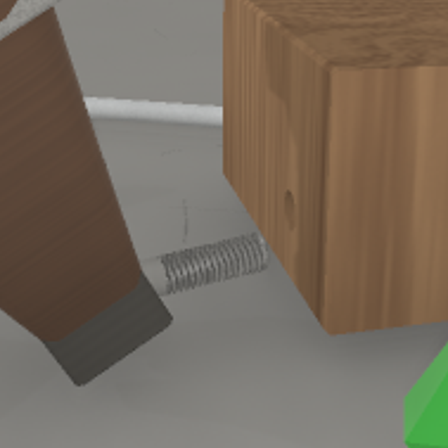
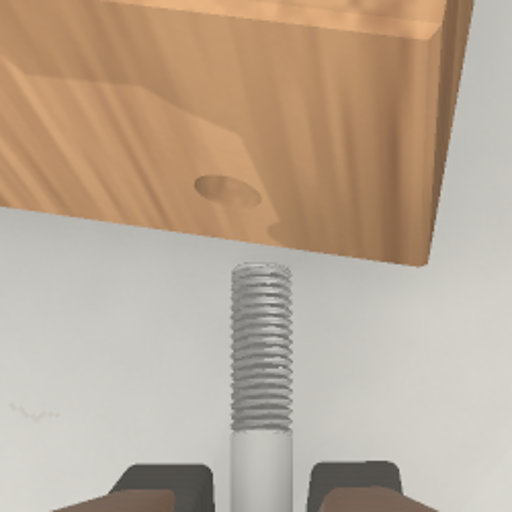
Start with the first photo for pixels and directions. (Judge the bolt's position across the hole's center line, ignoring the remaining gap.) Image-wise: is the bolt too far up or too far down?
Too far down

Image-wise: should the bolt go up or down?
Up

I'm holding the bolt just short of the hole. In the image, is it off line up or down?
down

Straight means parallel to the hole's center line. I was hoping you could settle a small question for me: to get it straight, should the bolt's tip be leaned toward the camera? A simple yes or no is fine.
Yes

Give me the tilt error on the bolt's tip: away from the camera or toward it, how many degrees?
Away from the camera, 8°

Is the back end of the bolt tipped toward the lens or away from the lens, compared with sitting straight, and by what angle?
Toward the lens, 8°

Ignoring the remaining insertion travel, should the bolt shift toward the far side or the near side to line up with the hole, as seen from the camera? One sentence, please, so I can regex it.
It should shift toward the far side.

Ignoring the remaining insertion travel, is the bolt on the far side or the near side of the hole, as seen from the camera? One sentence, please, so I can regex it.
It is on the near side.

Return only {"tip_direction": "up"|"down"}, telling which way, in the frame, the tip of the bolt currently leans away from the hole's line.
{"tip_direction": "up"}

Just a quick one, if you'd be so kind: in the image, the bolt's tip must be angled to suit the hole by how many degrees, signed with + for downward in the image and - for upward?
+8°
